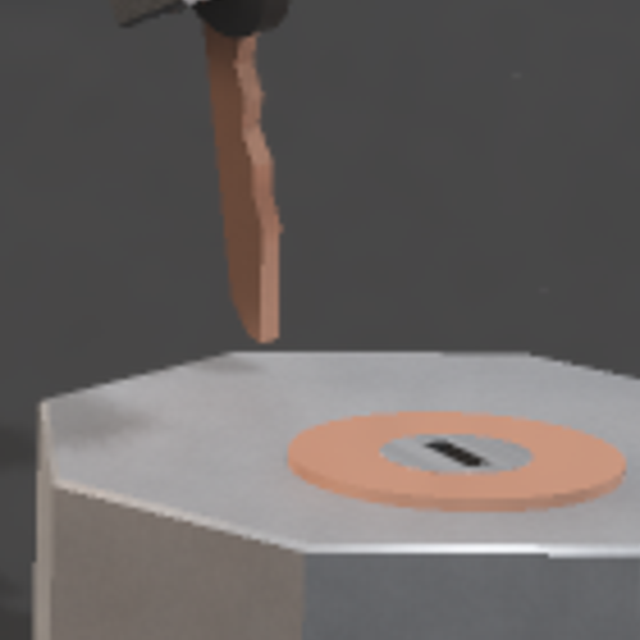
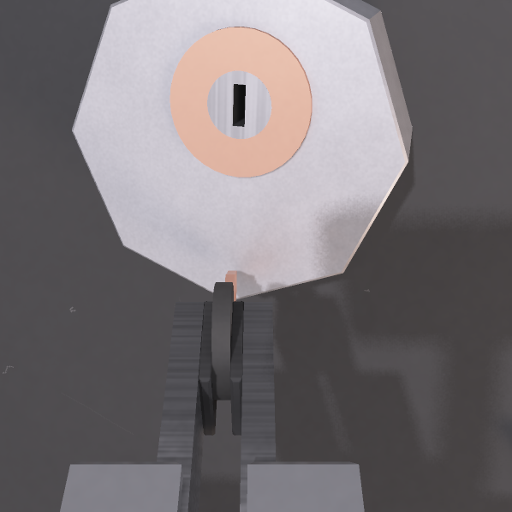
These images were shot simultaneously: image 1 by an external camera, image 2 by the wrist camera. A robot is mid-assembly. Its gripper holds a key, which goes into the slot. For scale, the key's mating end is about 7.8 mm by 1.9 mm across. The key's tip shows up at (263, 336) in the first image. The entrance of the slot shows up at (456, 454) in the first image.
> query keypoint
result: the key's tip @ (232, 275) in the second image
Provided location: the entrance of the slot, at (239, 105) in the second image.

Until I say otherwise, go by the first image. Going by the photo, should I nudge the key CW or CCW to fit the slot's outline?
Nudge it 3.2° CW.

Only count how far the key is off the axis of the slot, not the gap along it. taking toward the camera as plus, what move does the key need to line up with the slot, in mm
+32.8 mm

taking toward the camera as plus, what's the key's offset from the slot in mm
-32.8 mm

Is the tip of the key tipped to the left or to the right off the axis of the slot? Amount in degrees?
Right, 6.5 deg

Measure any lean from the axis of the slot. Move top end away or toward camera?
away
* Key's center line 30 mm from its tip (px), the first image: (234, 52)
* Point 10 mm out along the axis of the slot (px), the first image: (460, 345)
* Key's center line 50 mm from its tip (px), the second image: (221, 358)
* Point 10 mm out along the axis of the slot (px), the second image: (226, 114)
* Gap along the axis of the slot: 2.3 mm
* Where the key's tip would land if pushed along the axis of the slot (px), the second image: (234, 271)
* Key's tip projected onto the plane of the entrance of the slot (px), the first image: (262, 359)
